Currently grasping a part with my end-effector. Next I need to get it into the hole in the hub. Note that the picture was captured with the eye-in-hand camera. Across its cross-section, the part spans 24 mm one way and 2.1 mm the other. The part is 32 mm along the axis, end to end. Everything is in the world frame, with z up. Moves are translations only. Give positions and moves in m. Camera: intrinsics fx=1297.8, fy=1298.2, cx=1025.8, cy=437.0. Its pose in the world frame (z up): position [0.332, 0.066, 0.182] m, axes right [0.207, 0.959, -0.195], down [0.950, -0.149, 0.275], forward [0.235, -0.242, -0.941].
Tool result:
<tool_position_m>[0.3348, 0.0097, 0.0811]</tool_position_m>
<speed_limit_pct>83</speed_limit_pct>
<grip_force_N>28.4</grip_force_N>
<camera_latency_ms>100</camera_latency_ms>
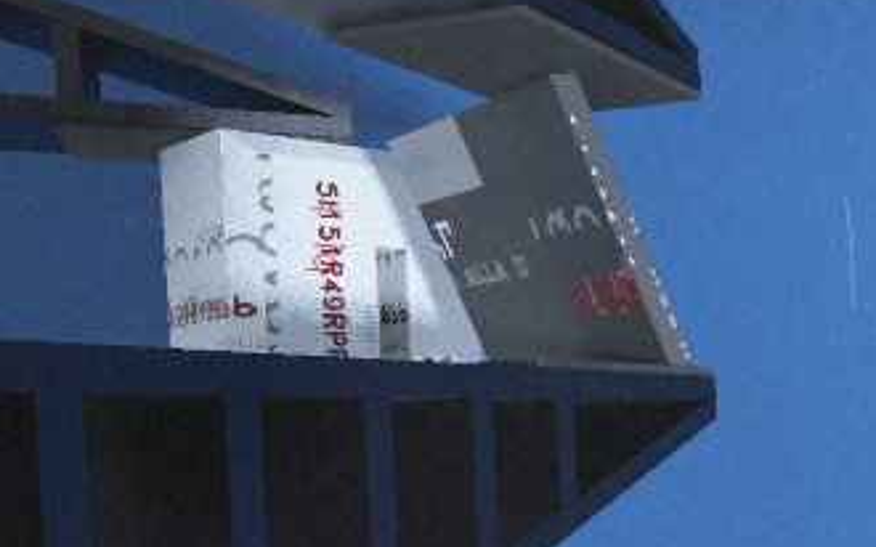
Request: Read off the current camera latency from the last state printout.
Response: 100 ms

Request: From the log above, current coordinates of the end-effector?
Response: [0.3348, 0.0097, 0.0811]

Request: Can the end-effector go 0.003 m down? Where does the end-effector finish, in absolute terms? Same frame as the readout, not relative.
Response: [0.3348, 0.0097, 0.0781]
